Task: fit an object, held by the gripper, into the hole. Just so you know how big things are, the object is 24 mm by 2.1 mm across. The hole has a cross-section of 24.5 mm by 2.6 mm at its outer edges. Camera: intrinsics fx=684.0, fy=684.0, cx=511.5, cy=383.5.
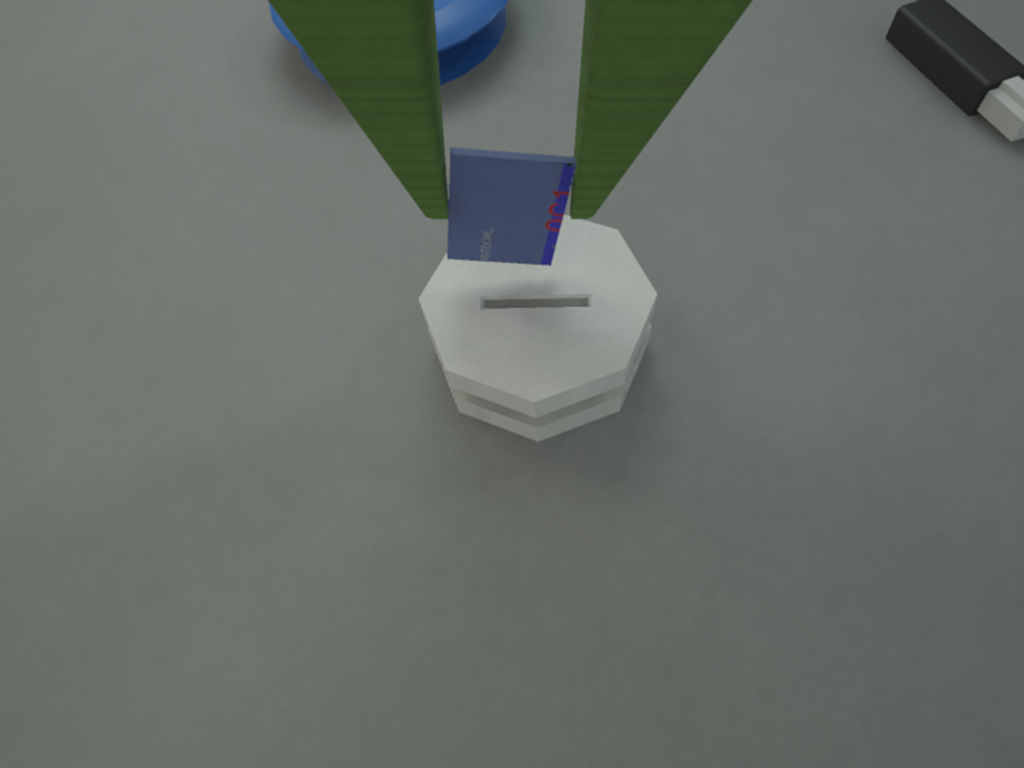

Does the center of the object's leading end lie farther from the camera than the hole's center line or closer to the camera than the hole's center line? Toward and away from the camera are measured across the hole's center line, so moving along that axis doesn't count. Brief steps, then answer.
Lower end at [499, 259], hole at [535, 301]
Gap along the axis ≈ 5.9 mm
Pushed straight in, it lands at [501, 275]
Its miss has a component of 29.9 px farther from the camera
Scale that way ≈ 3.42 px/mm
Offset = 29.9 / 3.42 = 8.7 mm
=> farther
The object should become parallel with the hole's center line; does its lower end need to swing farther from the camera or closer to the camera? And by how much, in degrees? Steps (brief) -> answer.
If it were straight, the object would be seen about 40° from end-on
It's seen about 38° from end-on
Its rear end leans 40 - 38 = 2° closer to the camera, so its lower end points farther from the camera
=> closer, 2°
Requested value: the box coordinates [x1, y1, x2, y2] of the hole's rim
[482, 296, 588, 307]
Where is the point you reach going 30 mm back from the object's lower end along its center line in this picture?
[512, 163]
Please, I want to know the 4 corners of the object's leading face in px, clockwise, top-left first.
[447, 252], [550, 259], [550, 266], [446, 259]
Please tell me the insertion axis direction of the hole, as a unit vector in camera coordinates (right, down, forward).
[0.07, 0.49, 0.87]
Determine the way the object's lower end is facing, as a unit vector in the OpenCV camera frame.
[-0.10, 0.45, 0.89]
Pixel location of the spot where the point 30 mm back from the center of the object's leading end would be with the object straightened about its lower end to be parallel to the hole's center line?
[485, 158]
